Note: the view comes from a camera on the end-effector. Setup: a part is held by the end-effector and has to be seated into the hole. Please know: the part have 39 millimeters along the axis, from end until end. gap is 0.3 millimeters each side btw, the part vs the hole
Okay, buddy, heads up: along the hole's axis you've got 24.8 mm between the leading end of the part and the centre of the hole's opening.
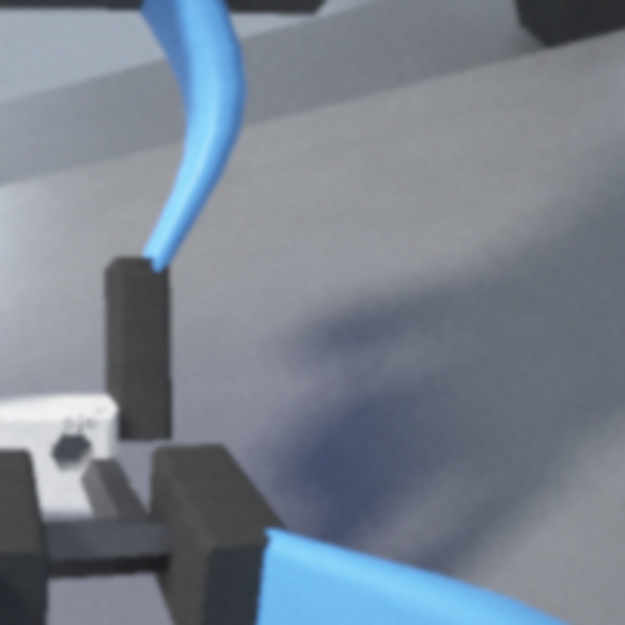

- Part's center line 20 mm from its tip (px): (119, 511)
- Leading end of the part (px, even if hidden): (103, 477)
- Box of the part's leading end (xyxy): [83, 459, 122, 495]
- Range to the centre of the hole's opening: 19.2 cm
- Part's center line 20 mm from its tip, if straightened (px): (119, 511)
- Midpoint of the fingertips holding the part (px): (90, 505)
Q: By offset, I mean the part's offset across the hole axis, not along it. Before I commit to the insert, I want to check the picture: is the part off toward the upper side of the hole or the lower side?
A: It's off toward the upper side in the picture.
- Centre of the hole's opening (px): (72, 452)
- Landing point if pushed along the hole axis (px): (87, 444)
